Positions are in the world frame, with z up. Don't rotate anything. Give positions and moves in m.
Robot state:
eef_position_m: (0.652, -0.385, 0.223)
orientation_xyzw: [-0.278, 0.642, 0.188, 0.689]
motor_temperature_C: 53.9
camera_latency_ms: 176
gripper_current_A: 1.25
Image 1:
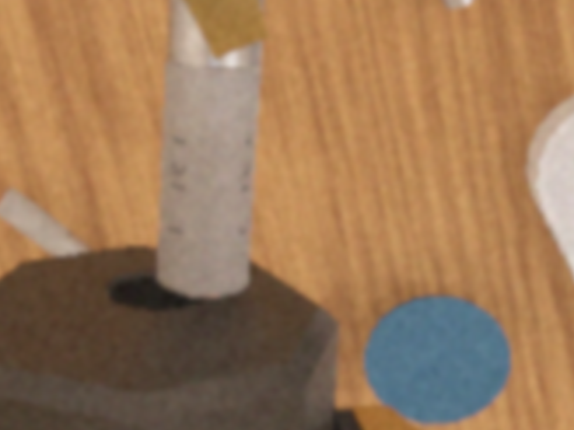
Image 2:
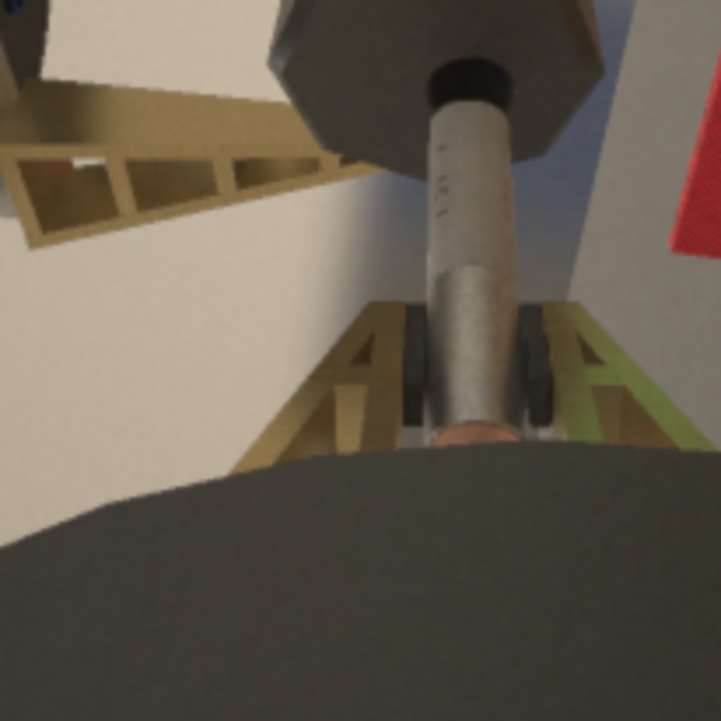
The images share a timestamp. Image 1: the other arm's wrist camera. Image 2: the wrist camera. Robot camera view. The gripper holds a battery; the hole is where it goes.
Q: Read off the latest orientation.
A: [-0.278, 0.642, 0.188, 0.689]

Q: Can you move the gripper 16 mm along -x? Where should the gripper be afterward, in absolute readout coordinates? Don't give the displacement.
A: (0.636, -0.385, 0.223)
